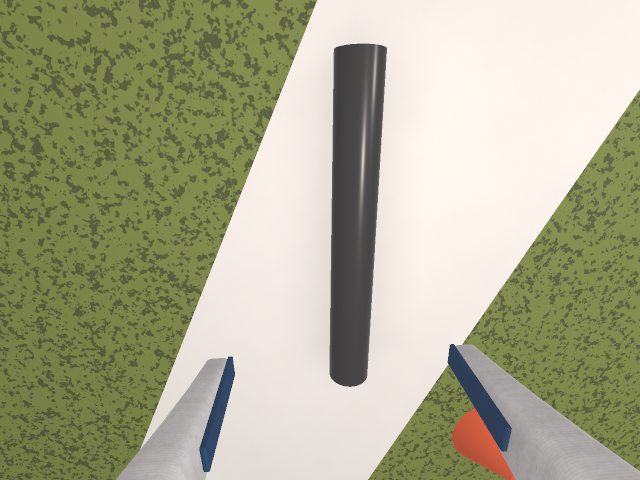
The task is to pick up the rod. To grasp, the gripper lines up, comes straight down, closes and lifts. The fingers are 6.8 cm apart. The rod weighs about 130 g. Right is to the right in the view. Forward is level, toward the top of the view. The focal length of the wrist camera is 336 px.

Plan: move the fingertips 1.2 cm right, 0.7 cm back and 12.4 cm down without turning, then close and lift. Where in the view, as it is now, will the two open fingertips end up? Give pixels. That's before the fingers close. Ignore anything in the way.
[288, 246] and [389, 242]

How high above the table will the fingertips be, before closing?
1.1 cm

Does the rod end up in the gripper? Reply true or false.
true

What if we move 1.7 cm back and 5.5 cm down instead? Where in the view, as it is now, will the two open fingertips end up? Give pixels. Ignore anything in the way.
[258, 316] and [397, 309]

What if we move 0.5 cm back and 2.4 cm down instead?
[246, 334] and [421, 325]
